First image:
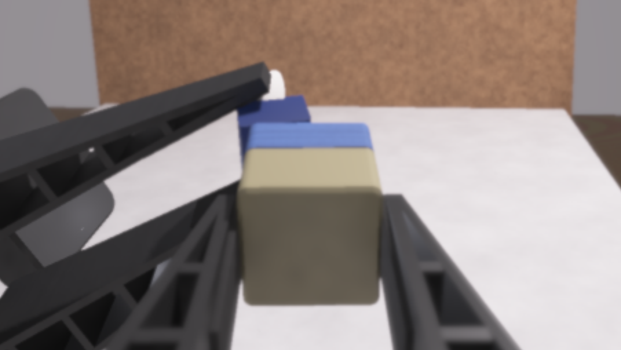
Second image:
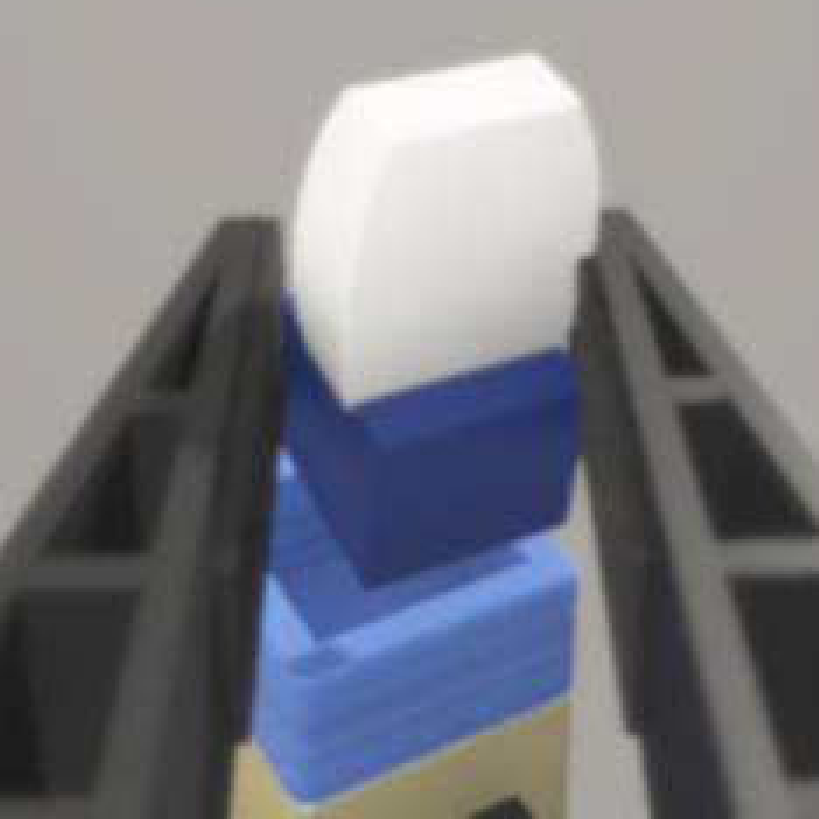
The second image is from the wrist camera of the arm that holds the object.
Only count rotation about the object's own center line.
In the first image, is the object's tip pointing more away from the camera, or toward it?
Toward
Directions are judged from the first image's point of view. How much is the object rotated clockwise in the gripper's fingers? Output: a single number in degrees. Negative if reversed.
26
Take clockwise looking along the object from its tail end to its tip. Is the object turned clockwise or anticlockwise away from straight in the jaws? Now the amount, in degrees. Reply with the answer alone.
26° anticlockwise
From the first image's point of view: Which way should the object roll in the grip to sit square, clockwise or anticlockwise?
Anticlockwise
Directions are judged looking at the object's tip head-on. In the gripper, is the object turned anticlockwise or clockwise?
Clockwise
